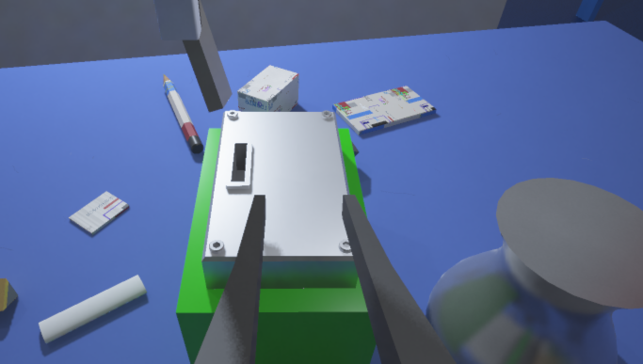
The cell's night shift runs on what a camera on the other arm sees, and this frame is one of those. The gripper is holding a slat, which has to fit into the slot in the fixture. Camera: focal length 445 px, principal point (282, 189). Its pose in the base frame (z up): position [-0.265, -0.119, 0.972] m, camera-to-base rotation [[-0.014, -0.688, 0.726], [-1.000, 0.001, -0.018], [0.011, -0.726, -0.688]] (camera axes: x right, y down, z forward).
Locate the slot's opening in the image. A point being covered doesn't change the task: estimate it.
(239, 161)
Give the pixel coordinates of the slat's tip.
(221, 102)
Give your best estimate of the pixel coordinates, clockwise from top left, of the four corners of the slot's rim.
(234, 143), (247, 143), (244, 182), (230, 182)
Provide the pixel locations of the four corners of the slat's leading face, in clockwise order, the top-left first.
(219, 98), (232, 94), (223, 108), (208, 112)
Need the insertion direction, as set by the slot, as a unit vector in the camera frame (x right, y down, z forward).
[-0.01, 0.73, 0.69]
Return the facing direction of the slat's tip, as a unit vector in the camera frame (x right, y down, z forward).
[0.29, 0.88, 0.37]
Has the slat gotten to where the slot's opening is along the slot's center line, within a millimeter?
no
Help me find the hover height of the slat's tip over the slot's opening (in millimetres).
34.3 mm
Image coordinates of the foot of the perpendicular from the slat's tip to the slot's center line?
(234, 98)
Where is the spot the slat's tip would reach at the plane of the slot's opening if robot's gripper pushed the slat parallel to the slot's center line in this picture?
(227, 166)
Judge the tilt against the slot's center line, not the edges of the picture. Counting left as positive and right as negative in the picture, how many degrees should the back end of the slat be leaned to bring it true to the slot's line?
-14.6°
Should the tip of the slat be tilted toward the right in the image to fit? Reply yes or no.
no
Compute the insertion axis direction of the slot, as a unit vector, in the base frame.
[0.00, 0.00, -1.00]
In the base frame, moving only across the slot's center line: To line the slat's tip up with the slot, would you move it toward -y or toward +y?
-y
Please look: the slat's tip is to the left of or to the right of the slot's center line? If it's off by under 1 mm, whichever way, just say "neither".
left
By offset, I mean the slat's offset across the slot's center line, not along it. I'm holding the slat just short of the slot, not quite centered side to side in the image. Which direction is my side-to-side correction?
Rightward.
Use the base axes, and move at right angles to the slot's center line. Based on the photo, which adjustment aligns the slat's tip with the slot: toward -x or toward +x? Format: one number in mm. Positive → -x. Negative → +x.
-3.7
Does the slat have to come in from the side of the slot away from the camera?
No
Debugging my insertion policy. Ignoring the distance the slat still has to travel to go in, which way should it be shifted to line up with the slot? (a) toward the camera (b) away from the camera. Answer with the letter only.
b
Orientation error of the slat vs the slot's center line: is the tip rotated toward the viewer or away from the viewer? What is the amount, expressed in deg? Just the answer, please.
toward, 22.8°
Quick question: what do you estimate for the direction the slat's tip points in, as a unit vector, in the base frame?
[-0.34, -0.29, -0.89]
